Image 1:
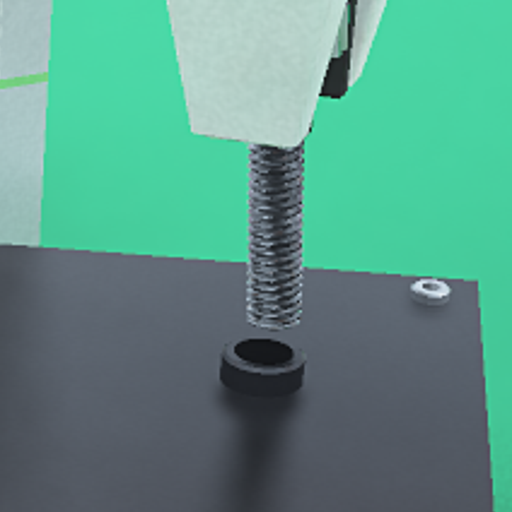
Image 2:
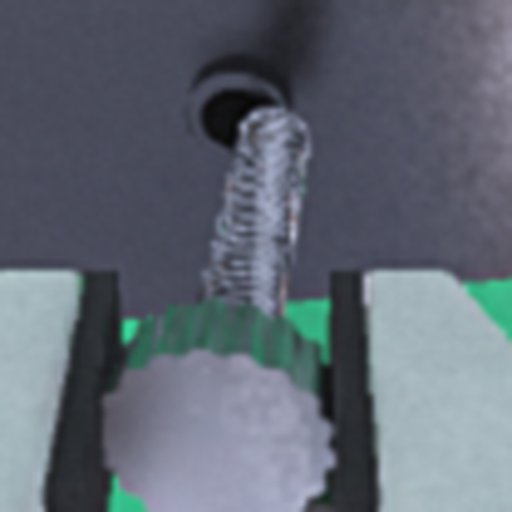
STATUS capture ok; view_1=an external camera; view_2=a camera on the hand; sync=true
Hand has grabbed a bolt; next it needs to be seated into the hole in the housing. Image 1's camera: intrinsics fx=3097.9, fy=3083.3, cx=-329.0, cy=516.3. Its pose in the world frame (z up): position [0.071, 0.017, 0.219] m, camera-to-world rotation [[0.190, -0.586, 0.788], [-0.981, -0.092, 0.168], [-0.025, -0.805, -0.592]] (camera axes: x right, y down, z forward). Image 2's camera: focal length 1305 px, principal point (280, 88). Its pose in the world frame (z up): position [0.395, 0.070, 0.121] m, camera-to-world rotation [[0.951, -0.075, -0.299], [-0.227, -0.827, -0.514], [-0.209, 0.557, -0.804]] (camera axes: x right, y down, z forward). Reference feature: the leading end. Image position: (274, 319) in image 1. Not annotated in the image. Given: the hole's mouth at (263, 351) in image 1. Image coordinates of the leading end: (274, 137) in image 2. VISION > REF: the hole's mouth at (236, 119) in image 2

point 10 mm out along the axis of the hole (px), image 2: (220, 191)
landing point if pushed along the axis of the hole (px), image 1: (272, 338)
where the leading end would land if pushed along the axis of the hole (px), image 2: (277, 122)
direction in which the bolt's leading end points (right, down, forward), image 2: [0.09, -0.47, 0.88]
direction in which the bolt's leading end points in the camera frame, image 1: [0.08, 0.88, 0.46]
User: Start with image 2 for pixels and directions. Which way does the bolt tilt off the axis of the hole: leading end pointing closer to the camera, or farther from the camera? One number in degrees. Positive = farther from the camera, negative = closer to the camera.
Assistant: 5
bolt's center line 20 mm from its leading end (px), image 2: (246, 281)
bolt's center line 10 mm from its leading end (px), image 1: (275, 235)
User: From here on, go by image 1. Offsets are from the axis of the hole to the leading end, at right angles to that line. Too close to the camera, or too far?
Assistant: Too far.
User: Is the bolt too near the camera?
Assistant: No
